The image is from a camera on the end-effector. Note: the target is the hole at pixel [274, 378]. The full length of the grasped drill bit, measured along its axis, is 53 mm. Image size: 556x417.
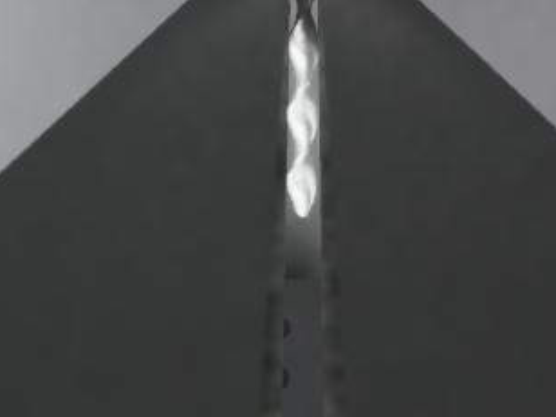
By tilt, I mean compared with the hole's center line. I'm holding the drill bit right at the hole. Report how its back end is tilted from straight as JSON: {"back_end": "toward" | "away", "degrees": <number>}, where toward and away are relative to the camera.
{"back_end": "away", "degrees": 12}
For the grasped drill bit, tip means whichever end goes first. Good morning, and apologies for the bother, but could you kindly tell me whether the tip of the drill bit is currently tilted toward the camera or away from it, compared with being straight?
Toward
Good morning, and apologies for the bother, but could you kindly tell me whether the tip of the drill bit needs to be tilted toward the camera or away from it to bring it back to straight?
Away
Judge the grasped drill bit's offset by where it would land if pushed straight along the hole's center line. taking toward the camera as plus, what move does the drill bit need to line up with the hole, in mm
+3.4 mm
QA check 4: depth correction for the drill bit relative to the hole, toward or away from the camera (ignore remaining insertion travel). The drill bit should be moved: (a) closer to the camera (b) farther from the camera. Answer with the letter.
a
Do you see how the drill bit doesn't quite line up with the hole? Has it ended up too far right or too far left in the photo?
It's ended up too far right.
